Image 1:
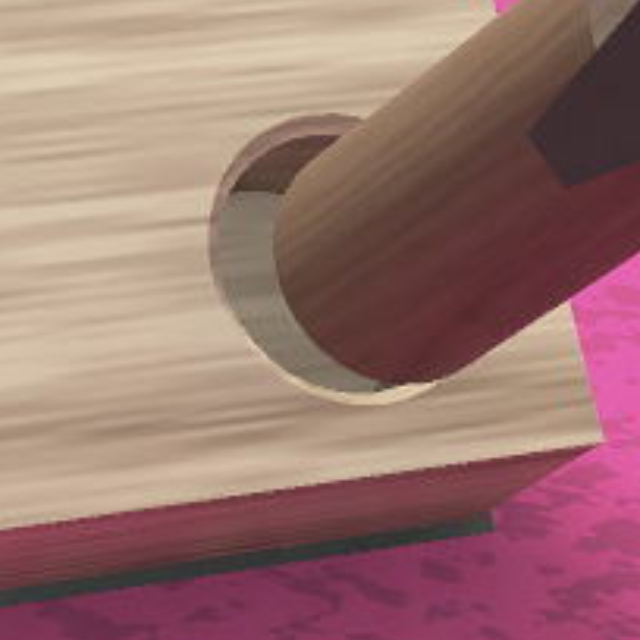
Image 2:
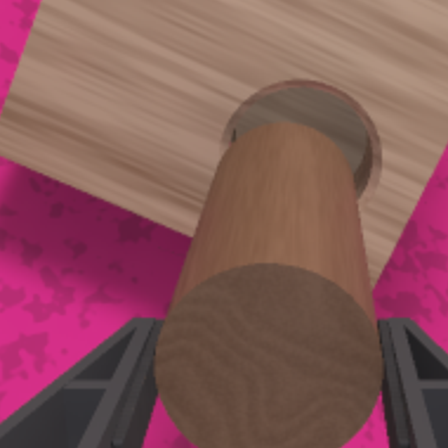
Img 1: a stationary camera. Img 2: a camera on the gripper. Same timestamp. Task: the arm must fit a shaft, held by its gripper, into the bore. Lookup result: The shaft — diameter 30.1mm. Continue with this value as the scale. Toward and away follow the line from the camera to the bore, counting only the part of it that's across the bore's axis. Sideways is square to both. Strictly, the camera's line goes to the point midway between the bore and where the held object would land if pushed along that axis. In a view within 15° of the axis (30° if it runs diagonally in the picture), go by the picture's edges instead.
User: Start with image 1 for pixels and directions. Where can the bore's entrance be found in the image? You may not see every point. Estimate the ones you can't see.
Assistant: (349, 258)

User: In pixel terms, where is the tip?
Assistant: (391, 261)

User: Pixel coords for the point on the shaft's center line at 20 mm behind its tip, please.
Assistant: (465, 209)

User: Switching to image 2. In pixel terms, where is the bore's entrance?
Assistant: (300, 161)

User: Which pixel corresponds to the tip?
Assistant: (283, 192)

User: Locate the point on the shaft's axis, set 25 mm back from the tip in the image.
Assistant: (280, 231)

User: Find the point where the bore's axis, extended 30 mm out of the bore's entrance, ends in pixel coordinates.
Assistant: (299, 201)

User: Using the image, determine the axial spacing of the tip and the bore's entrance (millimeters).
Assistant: 13.2

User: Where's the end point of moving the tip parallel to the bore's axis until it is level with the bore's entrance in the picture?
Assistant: (285, 175)

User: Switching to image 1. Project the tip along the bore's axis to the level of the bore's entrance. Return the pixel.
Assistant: (344, 295)

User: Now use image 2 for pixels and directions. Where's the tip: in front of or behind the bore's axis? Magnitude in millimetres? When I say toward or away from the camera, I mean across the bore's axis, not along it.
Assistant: 3.5 mm behind

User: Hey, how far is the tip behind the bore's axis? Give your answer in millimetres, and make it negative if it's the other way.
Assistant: 3.5

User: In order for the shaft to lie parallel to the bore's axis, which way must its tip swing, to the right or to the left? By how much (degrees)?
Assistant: 0°

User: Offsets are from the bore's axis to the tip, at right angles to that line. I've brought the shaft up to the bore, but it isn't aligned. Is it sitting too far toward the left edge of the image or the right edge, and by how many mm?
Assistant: The left edge, 3.2 mm

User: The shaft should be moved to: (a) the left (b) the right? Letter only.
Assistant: b
